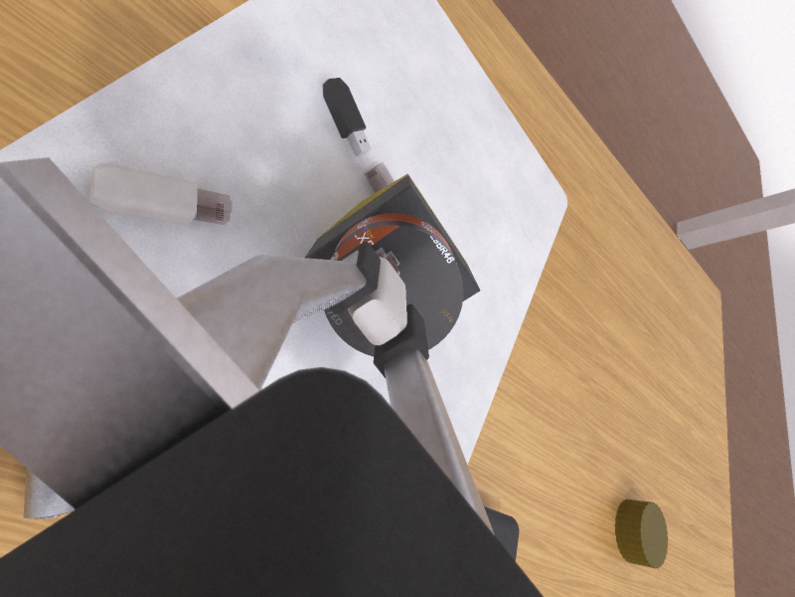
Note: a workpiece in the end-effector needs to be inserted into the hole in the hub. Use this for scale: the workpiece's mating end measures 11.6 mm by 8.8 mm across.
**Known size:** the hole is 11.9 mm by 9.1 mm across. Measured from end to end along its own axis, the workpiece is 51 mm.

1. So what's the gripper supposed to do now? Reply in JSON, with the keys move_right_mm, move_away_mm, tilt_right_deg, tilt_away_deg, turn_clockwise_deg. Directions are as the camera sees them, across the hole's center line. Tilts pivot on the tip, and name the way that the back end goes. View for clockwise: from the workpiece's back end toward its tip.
{"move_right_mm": 0.0, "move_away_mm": 0.0, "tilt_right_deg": 0, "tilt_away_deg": 0, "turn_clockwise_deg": 0}
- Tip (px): (382, 269)
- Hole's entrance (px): (382, 266)
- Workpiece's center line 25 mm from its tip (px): (379, 291)
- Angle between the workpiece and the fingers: 0 deg
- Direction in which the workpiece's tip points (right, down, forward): [0.00, -0.35, 0.94]
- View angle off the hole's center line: 16 deg
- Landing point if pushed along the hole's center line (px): (382, 266)
